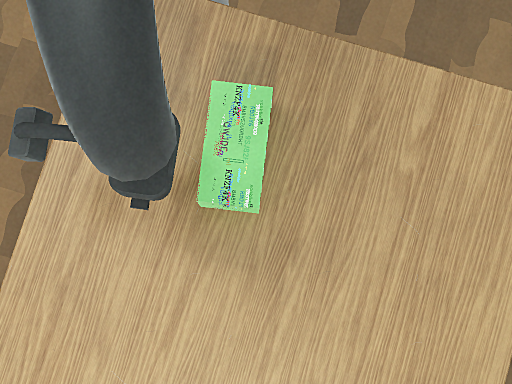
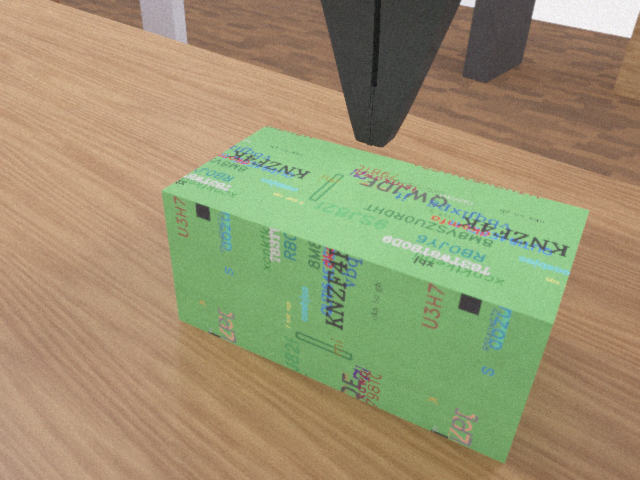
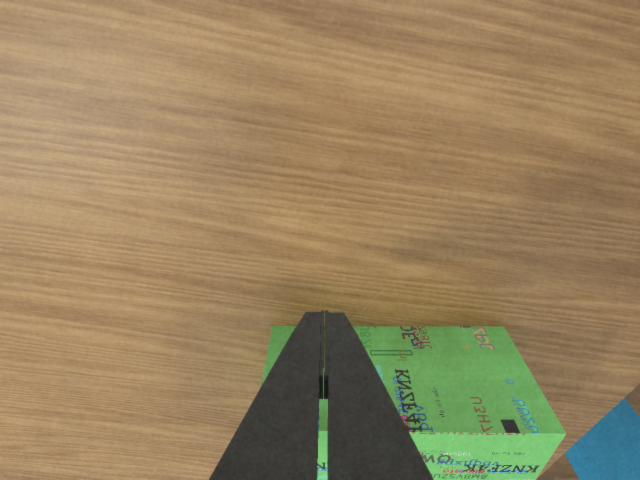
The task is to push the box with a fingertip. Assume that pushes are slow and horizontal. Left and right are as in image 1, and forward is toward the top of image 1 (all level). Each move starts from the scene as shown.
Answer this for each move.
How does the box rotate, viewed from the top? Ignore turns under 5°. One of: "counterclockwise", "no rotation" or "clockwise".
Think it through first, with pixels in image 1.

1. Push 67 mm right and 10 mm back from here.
Center of mass: (235, 148)
Path: (158, 169) to (221, 177)
Looking along the push, its line passes 36 mm right of the center of mass.
Pushing on the right turns it counterclockwise.
Answer: counterclockwise

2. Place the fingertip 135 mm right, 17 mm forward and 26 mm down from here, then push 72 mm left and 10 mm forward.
Center of mass: (235, 148)
Path: (284, 157) to (219, 148)
The line of the push goes through the center of mass.
That leaves almost no lever to turn it.
Answer: no rotation

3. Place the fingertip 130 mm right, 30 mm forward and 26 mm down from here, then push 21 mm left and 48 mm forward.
Center of mass: (235, 148)
Path: (280, 145) to (261, 103)
Looking along the push, its line passes 47 mm right of the center of mass.
Pushing on the right turns it counterclockwise.
Answer: counterclockwise

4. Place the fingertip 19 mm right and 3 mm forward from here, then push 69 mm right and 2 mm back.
Center of mass: (235, 148)
Path: (176, 166) to (241, 167)
Looking along the push, its line passes 23 mm right of the center of mass.
Pushing on the right turns it counterclockwise.
Answer: counterclockwise

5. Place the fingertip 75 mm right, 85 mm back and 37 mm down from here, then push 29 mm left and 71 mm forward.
Center of mass: (235, 148)
Path: (230, 250) to (204, 185)
Looking along the push, its line passes 47 mm left of the center of mass.
Pushing on the left turns it clockwise.
Answer: clockwise

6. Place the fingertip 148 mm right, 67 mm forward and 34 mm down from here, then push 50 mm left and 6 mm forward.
Center of mass: (235, 148)
Path: (296, 114) to (251, 109)
Looking along the push, its line passes 50 mm right of the center of mass.
Pushing on the right turns it counterclockwise.
Answer: counterclockwise
